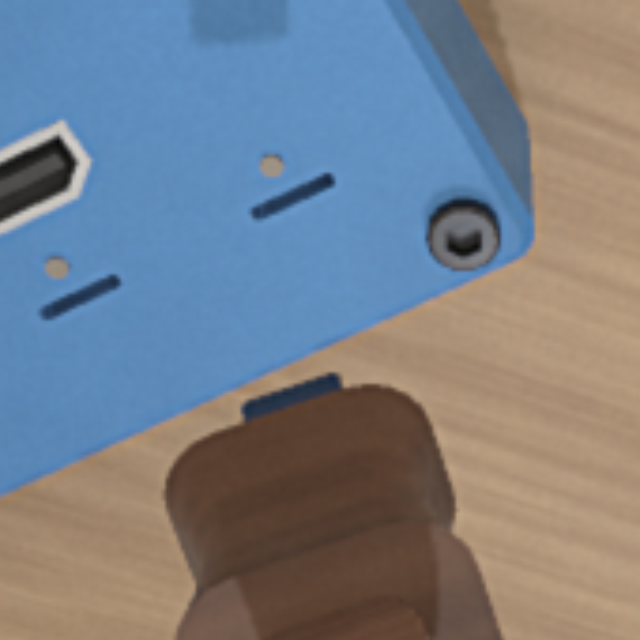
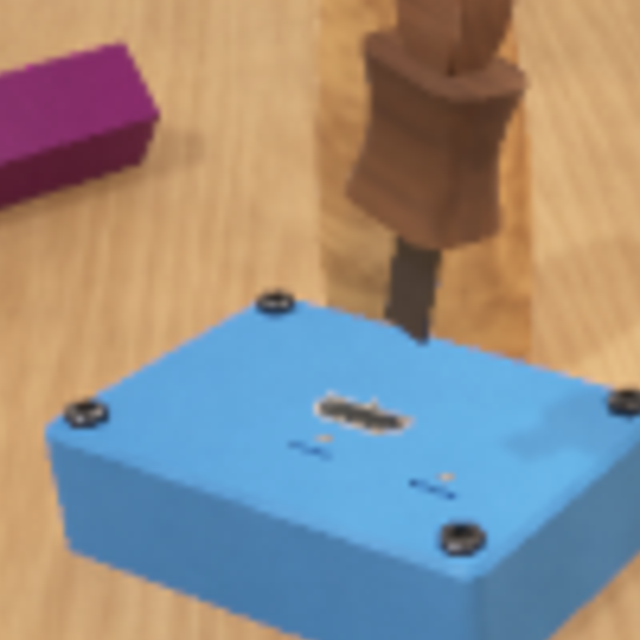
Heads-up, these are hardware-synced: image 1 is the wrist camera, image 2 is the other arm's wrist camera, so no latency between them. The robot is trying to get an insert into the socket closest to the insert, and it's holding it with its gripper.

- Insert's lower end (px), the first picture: (291, 392)
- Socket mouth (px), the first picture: (293, 197)
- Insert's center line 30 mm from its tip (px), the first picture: (333, 601)
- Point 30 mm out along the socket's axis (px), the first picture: (261, 387)
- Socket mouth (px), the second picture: (432, 489)
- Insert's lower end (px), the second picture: (405, 330)
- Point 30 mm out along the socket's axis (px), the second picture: (421, 287)
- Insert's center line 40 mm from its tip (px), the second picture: (450, 26)
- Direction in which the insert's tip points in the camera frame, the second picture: [-0.19, 0.73, 0.66]
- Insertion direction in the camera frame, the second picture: [0.00, 0.79, 0.61]
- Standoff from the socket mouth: 25.6 mm
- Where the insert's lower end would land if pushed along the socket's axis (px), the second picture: (416, 501)
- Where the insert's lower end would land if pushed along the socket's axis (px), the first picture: (314, 231)
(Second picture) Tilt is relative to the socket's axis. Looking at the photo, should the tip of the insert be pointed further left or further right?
It should be pointed further right.
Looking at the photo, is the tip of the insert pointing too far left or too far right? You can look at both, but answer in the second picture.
It's pointing too far left.
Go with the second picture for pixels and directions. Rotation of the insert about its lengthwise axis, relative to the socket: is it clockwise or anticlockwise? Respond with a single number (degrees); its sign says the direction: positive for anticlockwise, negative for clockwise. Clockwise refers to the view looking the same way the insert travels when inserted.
-13
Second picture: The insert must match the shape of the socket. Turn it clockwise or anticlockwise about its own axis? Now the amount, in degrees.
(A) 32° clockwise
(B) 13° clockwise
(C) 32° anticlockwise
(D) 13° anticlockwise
D
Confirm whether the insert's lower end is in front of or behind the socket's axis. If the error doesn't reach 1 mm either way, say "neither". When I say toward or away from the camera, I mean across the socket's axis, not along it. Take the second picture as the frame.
In front
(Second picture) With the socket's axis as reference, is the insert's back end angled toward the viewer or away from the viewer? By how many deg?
Toward, 6°
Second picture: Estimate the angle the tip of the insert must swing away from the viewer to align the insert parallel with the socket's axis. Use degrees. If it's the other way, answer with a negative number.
-6
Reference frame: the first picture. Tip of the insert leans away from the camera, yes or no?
Yes
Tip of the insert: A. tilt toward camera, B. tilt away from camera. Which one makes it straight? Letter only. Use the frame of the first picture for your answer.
A
